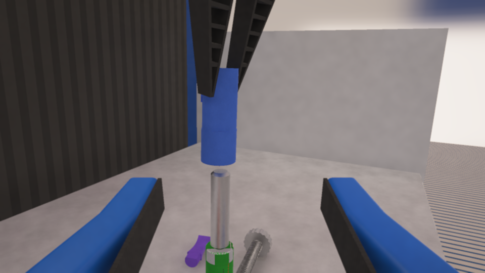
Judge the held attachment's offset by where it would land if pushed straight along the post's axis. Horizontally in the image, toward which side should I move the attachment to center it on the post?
The right.
